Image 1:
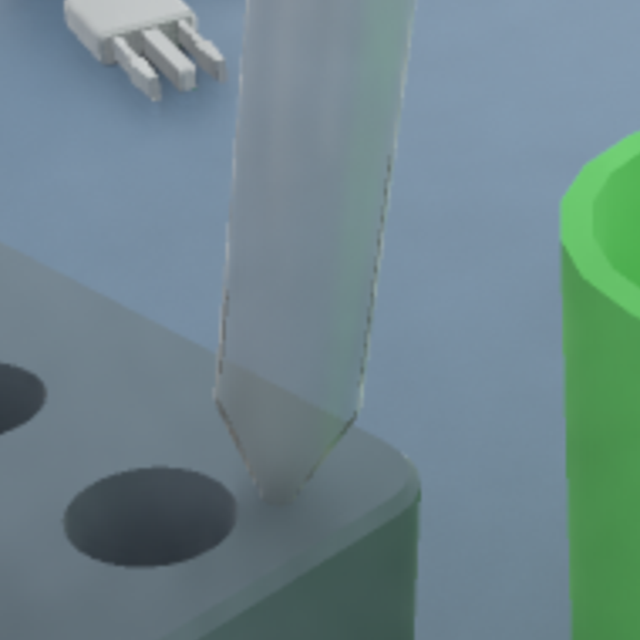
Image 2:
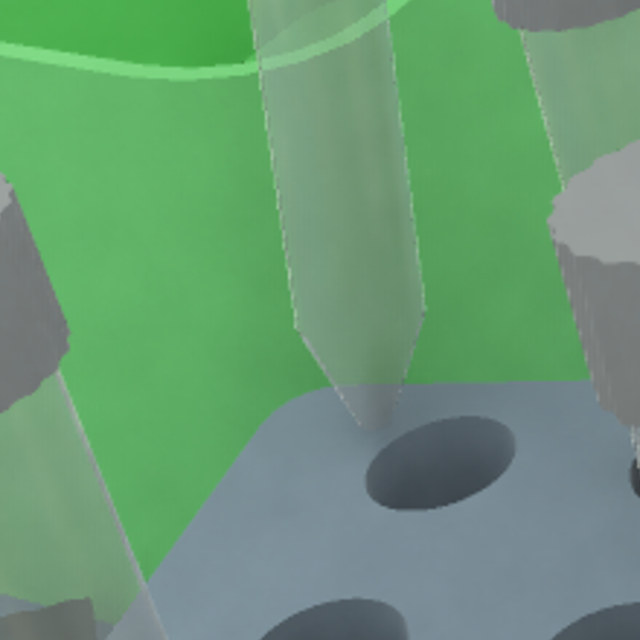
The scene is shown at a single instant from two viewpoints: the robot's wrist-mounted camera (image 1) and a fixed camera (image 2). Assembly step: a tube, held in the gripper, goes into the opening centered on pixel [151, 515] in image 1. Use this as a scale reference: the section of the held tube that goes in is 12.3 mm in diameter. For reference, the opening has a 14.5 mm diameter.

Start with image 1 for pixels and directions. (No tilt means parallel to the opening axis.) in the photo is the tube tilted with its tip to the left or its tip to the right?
left

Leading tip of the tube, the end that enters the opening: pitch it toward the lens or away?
Toward the lens

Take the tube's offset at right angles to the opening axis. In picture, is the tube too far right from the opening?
Yes

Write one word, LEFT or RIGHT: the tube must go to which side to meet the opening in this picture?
LEFT

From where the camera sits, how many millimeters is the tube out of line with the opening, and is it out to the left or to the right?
10.7 mm, to the right

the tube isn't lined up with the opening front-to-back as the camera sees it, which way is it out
back, away from the camera

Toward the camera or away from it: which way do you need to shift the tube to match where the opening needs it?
Toward
